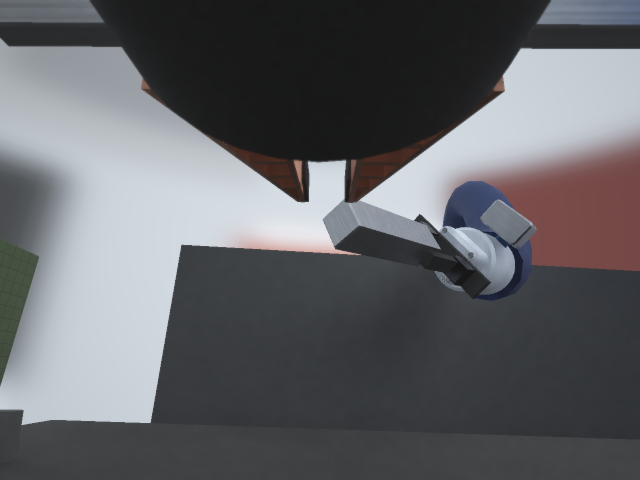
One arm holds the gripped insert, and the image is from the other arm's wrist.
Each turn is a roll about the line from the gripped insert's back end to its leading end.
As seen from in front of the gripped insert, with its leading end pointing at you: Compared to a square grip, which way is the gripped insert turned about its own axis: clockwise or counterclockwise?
clockwise
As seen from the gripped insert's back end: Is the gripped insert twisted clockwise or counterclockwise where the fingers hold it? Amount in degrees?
13 degrees counterclockwise
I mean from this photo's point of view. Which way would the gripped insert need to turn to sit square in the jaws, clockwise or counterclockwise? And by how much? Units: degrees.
13 degrees counterclockwise
